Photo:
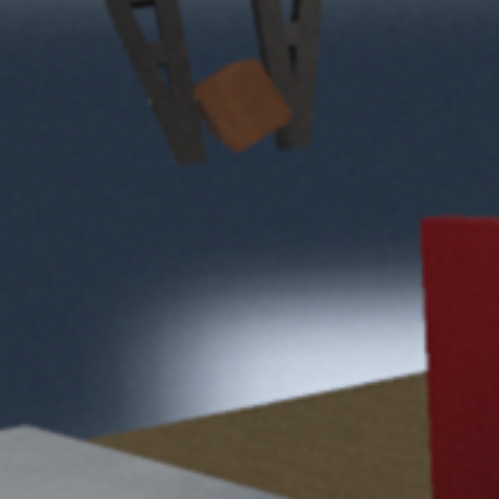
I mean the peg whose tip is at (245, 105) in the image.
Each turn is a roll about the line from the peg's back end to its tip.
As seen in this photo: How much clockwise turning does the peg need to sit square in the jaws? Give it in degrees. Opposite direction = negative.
23

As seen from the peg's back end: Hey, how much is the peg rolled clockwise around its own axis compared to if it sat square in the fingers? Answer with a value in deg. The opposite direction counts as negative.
23

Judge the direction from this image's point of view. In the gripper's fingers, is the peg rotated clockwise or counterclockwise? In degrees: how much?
23° counterclockwise

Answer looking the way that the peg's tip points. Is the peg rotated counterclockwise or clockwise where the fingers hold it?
Clockwise
